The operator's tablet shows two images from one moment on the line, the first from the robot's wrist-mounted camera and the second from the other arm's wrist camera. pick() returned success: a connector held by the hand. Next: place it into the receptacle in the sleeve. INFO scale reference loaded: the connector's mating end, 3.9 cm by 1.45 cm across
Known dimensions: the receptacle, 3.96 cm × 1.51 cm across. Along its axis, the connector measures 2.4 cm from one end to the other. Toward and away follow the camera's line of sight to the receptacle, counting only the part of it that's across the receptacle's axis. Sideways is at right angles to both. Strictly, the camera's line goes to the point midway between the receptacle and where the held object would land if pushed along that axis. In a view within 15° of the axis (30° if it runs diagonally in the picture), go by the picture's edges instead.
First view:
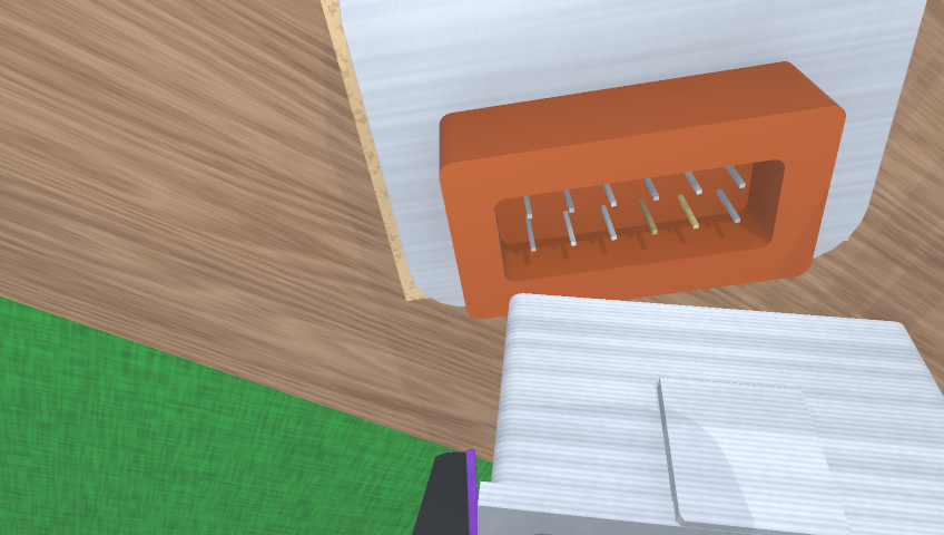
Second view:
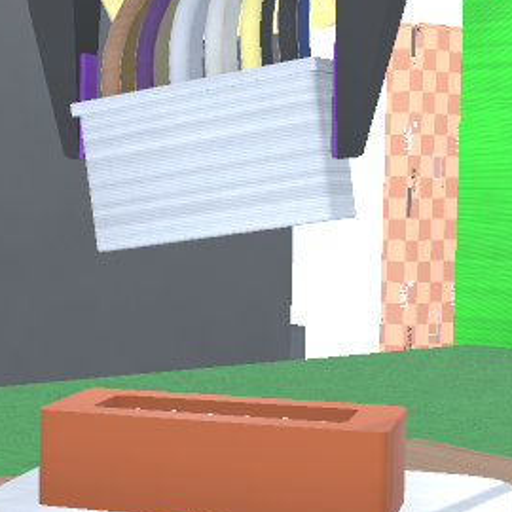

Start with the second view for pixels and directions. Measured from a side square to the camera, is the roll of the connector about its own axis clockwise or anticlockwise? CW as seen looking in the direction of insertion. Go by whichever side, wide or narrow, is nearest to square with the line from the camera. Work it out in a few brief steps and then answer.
Across its leading end, its midline runs from [114, 250] to [345, 218]
Square to the camera, that would run from [102, 251] to [350, 218]
So it's rolled about 21° clockwise
=> clockwise

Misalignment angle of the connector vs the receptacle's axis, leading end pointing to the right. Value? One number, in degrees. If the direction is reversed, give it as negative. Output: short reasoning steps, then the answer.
Leading end at [225, 235]
20 mm back along its center line: [208, 109]
If it were straight, that would be at [227, 108]
The difference has a component of 19.1 px to the left
At about 6.41 px/mm, that's 19.1 / 6.41 = 3.0 mm
Its rear end leans asin(3.0 / 20) = 9° that way, so its leading end points to the right
=> 9

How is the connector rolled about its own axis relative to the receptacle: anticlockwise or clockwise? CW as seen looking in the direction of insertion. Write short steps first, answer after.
Across its leading end, its midline runs from [114, 250] to [345, 218]
Matched to the receptacle, that would run from [107, 251] to [349, 218]
So it's rolled about 8° clockwise
=> clockwise

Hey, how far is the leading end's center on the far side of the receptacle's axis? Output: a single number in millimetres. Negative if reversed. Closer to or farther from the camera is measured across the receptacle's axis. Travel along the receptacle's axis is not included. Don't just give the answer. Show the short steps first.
The second view: leading end at [225, 235], receptacle at [224, 407]
The first view: leading end at [688, 354], receptacle at [637, 224]
Let g be the gap along the axis, d the offset away from the second view's camera, and s the offset to the right in the second view
s ≈ -0.5 mm
In the second view it looks 27.3 mm out along the axis: 0.99 g + 0.14 d = 27.3
In the first view it looks 15.0 mm out along the axis: 0.62 g - 0.78 d + 0.08 s = 15.0
Solving: g = 27.2 mm, d = 2.4 mm
=> 2.4

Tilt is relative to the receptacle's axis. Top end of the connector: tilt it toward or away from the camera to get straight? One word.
toward

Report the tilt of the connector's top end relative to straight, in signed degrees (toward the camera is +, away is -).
-2°
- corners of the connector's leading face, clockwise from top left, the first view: [509, 290], [908, 320], [852, 412], [505, 382]
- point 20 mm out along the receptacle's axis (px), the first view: [677, 321]
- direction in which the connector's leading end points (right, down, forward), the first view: [0.11, -0.64, 0.76]
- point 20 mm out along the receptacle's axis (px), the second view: [227, 281]
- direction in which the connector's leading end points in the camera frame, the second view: [0.13, 0.99, 0.00]
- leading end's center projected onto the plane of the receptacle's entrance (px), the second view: [221, 405]
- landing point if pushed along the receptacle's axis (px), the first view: [630, 212]

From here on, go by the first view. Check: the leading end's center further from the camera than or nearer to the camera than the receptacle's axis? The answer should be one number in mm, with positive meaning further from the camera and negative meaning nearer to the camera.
-2.5

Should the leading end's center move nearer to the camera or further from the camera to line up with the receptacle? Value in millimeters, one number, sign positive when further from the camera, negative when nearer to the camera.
2.5
